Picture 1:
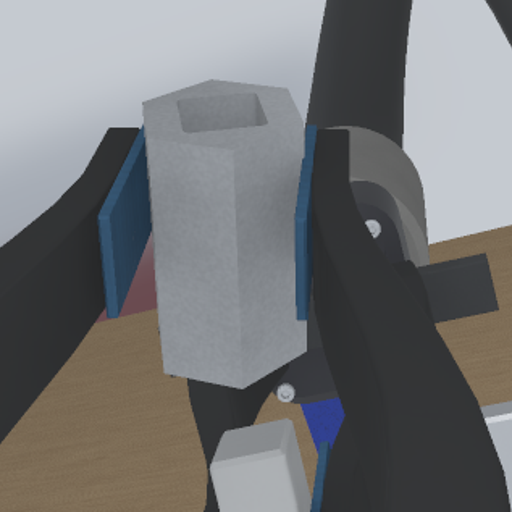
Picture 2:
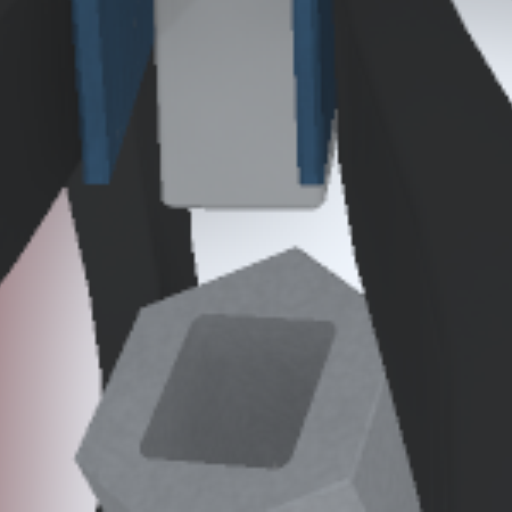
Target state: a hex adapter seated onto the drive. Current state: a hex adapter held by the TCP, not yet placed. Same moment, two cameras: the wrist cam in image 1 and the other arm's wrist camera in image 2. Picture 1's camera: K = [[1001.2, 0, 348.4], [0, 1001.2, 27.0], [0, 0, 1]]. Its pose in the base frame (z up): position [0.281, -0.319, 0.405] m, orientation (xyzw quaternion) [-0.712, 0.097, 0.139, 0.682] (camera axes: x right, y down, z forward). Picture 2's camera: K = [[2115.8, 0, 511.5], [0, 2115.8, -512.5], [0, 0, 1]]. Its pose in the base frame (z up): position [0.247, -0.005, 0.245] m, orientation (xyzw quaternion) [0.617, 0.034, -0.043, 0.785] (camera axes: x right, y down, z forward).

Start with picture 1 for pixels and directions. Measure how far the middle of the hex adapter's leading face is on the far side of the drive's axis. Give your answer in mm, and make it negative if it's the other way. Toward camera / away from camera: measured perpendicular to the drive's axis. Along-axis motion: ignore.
6.1
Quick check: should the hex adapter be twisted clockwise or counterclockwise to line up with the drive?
clockwise
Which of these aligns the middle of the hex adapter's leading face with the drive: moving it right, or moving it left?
left
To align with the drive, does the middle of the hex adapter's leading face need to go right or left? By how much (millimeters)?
left, 0.8 mm
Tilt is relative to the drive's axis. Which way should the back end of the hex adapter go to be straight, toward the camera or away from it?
Away from the camera, by 20°.
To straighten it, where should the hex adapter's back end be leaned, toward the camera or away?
It should be leaned away from the camera.
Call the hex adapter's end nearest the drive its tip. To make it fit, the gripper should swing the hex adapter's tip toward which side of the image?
Right
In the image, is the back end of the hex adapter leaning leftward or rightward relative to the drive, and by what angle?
Rightward, 9°
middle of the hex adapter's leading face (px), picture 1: [231, 338]
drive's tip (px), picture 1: [251, 439]
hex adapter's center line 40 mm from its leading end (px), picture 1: [221, 127]
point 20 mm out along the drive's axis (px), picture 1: [223, 324]
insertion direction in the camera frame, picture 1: [0.23, 0.97, 0.04]
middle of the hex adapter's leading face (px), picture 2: [239, 388]
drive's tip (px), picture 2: [254, 170]
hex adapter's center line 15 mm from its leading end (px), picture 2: [294, 502]
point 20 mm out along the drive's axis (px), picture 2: [260, 387]
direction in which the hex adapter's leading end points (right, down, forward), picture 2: [-0.24, -0.84, -0.49]
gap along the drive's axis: 15.5 mm
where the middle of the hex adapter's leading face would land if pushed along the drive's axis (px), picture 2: [233, 213]
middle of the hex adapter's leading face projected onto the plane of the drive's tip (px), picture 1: [252, 424]
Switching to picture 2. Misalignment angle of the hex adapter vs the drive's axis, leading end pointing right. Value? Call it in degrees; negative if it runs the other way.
-16
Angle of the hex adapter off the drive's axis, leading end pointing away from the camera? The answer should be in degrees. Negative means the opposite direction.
-15
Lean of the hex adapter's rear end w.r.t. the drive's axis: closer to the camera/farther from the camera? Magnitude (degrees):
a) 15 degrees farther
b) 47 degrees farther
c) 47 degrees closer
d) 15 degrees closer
a
